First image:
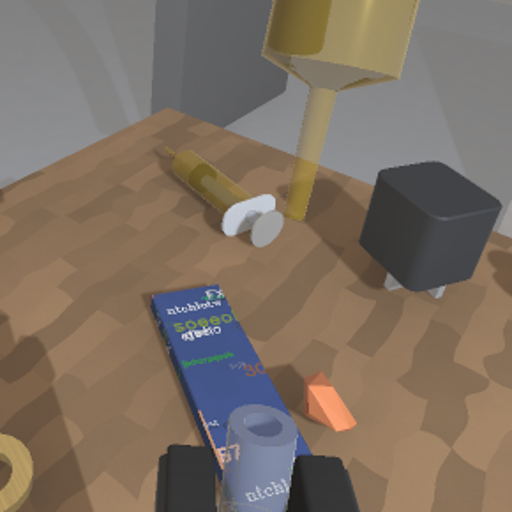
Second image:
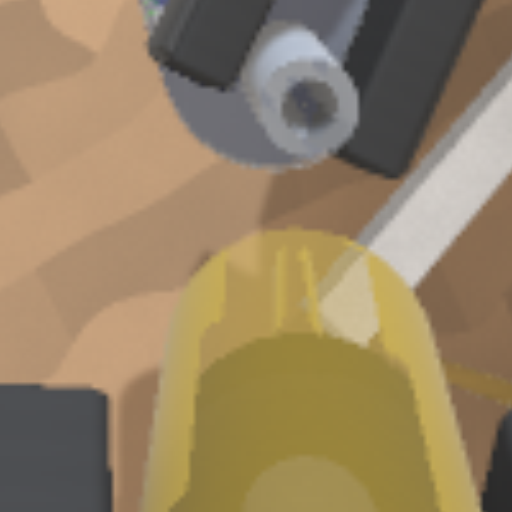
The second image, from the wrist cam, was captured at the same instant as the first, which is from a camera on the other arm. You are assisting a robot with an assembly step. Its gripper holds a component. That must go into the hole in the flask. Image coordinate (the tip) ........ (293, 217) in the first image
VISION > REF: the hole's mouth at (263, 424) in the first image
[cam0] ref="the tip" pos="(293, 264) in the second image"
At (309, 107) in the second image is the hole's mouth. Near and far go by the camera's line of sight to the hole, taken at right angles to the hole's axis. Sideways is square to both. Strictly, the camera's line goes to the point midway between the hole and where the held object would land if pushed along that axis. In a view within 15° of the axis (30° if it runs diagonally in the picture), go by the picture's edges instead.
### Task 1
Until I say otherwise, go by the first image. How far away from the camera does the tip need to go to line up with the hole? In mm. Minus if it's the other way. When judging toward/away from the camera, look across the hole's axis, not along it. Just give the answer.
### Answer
-8.3
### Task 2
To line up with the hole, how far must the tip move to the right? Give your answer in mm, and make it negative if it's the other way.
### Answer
-0.5
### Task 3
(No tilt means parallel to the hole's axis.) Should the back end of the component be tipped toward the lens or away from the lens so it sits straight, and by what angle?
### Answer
Toward the lens, 4°
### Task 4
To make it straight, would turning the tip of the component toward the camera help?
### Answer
No
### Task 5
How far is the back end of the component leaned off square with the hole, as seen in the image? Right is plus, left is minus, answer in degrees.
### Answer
6°
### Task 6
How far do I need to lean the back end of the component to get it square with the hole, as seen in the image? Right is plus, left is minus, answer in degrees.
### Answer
-6°
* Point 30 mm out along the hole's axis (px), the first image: (289, 223)
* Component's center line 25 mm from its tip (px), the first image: (334, 42)
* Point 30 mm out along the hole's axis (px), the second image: (366, 194)
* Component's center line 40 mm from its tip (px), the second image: (307, 484)
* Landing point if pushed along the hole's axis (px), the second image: (251, 169)
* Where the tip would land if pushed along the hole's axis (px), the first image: (270, 393)
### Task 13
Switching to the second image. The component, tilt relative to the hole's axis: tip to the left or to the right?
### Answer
Right
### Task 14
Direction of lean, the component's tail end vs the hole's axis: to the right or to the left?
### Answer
Left
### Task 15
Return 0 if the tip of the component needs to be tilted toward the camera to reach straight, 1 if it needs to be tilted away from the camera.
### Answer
0
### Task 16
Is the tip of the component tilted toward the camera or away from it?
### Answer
away
